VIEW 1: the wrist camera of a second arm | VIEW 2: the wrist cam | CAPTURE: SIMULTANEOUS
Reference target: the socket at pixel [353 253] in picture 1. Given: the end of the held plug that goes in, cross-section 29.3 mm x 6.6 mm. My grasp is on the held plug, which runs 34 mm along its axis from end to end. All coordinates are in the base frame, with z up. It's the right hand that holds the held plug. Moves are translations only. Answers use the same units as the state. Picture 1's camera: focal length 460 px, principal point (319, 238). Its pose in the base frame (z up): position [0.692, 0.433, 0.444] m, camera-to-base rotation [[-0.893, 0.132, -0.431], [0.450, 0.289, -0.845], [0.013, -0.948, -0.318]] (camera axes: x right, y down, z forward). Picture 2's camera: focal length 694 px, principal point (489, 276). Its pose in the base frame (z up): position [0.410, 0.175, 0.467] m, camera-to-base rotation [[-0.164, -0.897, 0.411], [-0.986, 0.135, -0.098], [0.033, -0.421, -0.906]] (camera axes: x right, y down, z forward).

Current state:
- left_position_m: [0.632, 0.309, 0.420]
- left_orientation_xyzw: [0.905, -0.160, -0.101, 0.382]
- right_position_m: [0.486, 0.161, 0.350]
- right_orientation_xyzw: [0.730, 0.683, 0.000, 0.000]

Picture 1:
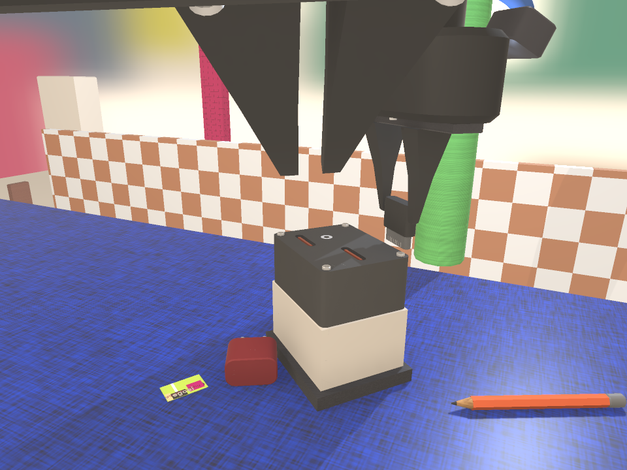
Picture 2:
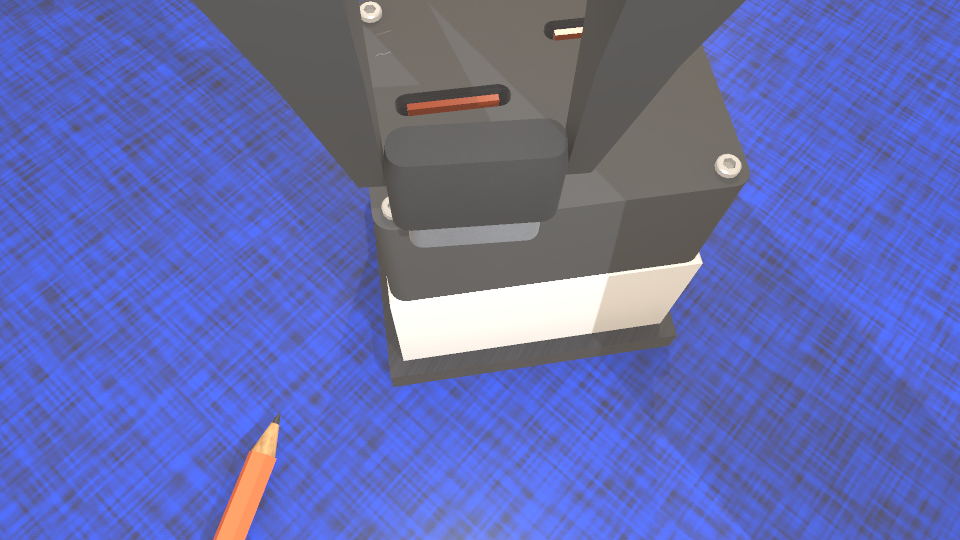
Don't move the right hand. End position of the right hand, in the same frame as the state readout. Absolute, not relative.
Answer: [0.486, 0.161, 0.350]
